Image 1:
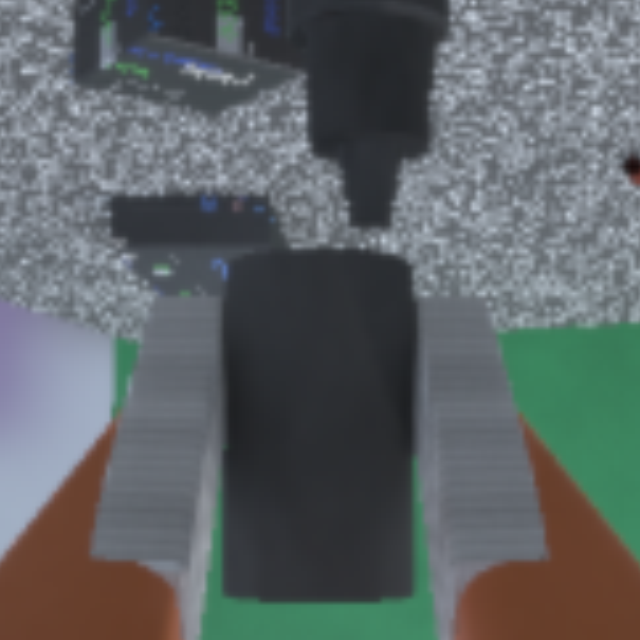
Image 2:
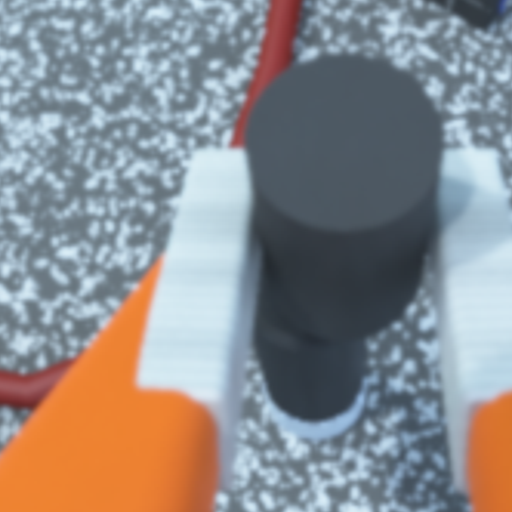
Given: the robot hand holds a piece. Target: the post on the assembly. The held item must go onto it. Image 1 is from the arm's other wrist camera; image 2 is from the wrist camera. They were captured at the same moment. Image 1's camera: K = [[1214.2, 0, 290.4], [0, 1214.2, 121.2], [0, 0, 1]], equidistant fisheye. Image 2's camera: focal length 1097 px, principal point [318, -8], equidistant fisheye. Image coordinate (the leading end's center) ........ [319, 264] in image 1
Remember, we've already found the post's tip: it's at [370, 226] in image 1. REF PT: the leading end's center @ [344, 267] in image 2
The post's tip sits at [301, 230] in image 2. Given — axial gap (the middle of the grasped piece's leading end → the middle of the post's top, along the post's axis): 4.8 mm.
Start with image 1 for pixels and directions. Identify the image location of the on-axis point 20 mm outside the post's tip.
[371, 439]
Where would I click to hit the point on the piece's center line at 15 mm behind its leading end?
[319, 435]
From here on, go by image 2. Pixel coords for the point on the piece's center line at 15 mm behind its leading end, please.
[344, 208]
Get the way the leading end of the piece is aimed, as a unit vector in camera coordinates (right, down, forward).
[0.02, 0.58, 0.81]
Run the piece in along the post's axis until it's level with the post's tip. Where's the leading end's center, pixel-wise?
[344, 283]
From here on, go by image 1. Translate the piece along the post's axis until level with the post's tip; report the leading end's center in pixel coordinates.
[319, 211]
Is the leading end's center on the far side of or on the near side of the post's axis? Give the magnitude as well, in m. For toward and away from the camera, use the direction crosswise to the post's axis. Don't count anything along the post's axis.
0.0064 m to the near side
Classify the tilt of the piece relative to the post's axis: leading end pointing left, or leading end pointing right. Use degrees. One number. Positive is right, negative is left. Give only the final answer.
0
